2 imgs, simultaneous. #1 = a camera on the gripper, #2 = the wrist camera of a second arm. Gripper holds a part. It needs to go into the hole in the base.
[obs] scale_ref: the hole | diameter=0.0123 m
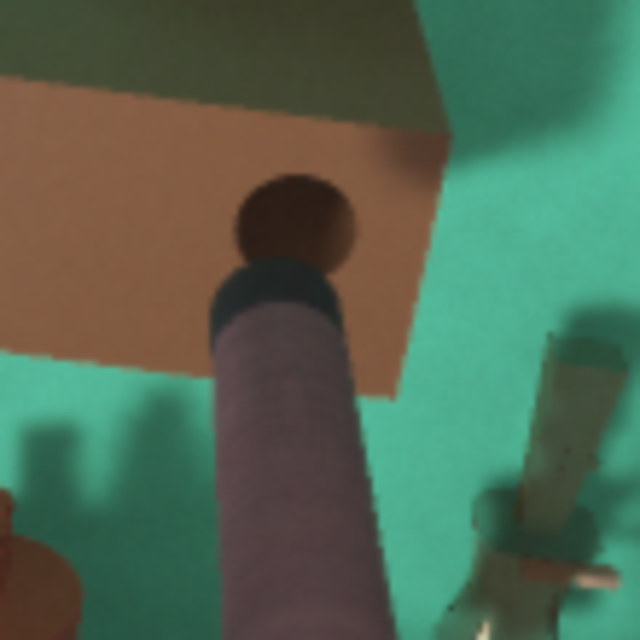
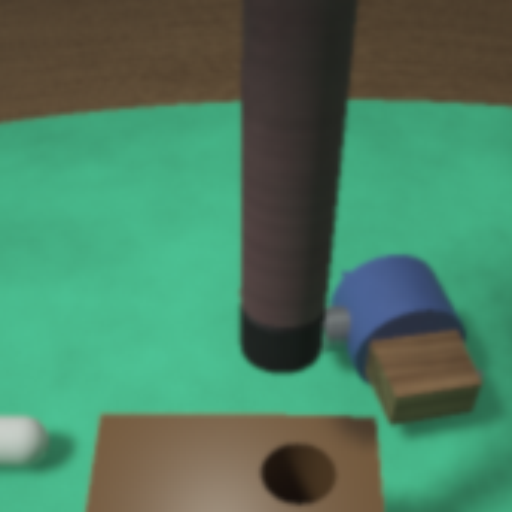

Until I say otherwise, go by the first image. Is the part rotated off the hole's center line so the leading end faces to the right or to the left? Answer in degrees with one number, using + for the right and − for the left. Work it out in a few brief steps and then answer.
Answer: Leading end at x=274, y=311
30 mm back along its center line: x=294, y=493
If it were straight, that would be at x=287, y=507
The difference has a component of 7.7 px to the right
At about 13.55 px/mm, that's 7.7 / 13.55 = 0.6 mm
Its rear end leans asin(0.6 / 30) = 1° that way, so its leading end points to the left
Final answer: -1

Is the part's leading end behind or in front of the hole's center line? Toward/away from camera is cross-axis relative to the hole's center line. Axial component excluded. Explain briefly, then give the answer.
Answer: The first image: leading end at x=274, y=311, hole at x=296, y=230
The second image: leading end at x=280, y=350, hole at x=298, y=473
Let g be the gap along the axis, d the offset away from the first image's camera, and s the offset to the right in the first image
s ≈ -2.6 mm
In the first image it looks 6.8 mm out along the axis: 0.46 g + 0.89 d + 0.01 s = 6.8
In the second image it looks 17.2 mm out along the axis: 0.57 g - 0.78 d + 0.26 s = 17.2
Solving: g = 24.5 mm, d = -5.0 mm
Final answer: In front

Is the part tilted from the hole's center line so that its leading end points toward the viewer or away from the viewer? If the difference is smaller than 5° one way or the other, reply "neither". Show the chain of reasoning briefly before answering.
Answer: If it were straight, the part would be seen about 29° from end-on
It's seen about 27° from end-on
Its rear end leans 29 - 27 = 2° toward the viewer, so its leading end points away from the viewer
Final answer: neither

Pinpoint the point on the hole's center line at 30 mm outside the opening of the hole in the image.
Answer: x=310, y=387

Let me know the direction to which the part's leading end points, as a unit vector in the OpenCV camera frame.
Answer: [-0.01, -0.31, 0.95]

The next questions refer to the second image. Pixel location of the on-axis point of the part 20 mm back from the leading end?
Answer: x=287, y=236

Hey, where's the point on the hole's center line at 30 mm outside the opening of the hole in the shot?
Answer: x=309, y=346

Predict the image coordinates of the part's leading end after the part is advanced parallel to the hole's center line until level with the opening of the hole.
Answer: x=276, y=452

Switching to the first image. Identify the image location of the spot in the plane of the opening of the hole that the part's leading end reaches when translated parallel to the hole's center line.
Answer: x=266, y=188
